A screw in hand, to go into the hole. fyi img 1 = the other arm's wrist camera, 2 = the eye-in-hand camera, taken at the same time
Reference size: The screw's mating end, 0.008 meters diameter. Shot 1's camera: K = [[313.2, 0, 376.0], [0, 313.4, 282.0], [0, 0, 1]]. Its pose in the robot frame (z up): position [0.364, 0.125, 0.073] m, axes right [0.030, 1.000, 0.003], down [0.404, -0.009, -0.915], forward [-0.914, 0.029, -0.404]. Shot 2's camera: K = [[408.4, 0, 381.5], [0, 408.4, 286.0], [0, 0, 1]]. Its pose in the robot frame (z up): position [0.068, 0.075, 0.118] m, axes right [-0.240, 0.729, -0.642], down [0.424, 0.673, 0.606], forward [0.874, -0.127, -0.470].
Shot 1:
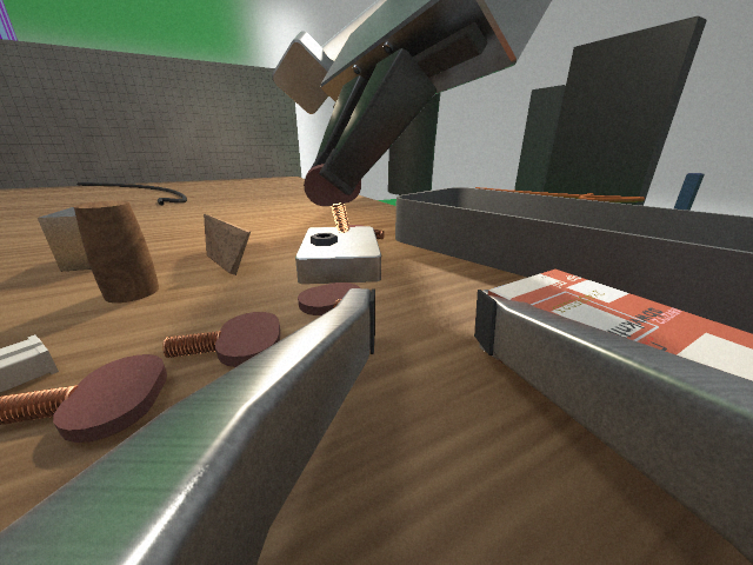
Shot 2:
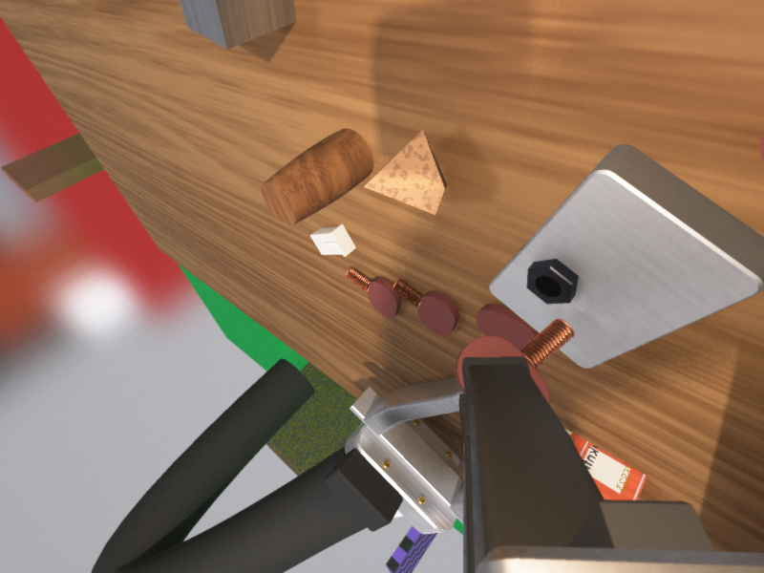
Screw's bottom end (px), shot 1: [343, 230]
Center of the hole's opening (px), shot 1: [323, 235]
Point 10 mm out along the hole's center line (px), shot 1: [322, 219]
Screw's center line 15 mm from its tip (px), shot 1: [338, 207]
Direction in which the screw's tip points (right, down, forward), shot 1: [0.14, 0.77, 0.62]
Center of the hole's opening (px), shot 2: [548, 286]
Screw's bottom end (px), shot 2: [564, 327]
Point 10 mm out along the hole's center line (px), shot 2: [533, 305]
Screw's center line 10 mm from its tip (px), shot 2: [543, 346]
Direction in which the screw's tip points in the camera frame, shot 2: [0.78, -0.58, 0.21]
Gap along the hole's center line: 4.6 mm
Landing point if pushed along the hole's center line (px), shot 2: [570, 318]
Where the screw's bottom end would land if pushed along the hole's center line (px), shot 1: [344, 237]
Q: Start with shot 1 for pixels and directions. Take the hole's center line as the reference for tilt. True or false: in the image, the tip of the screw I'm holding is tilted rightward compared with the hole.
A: True
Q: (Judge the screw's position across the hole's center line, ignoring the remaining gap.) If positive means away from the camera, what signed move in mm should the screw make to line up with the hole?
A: +5.8 mm
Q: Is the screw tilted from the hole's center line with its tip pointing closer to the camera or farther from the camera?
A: Farther
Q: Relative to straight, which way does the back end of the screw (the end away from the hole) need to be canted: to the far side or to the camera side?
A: Far side
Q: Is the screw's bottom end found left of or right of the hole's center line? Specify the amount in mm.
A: 12.5 mm right
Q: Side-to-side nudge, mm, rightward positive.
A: -12.5 mm
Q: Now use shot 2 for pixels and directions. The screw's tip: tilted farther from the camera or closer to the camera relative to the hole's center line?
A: Closer
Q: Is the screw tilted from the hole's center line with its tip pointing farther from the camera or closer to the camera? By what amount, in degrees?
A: 12° closer
